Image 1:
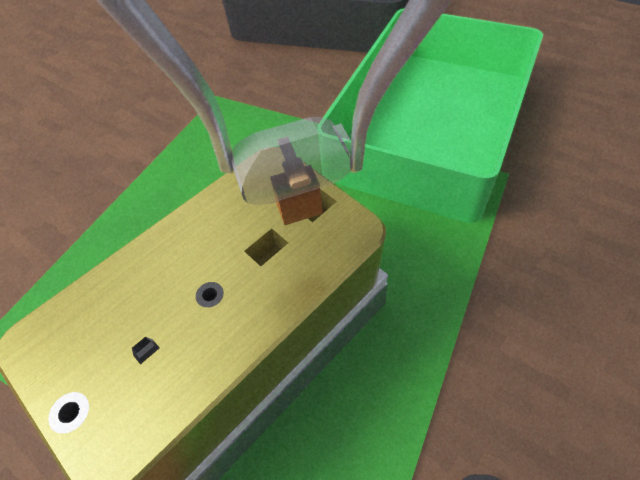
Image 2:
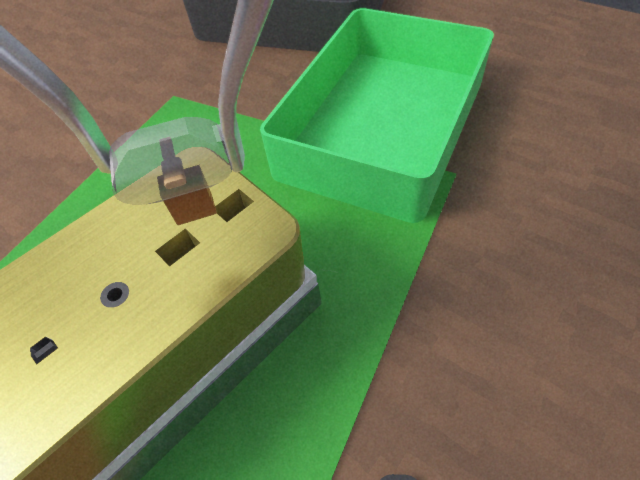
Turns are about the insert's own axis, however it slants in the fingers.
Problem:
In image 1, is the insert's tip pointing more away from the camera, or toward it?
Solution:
away
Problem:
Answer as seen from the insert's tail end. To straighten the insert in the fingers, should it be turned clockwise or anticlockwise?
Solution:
clockwise
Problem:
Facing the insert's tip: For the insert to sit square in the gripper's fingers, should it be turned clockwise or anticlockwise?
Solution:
anticlockwise
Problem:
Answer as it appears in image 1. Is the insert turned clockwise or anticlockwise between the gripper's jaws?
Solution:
anticlockwise
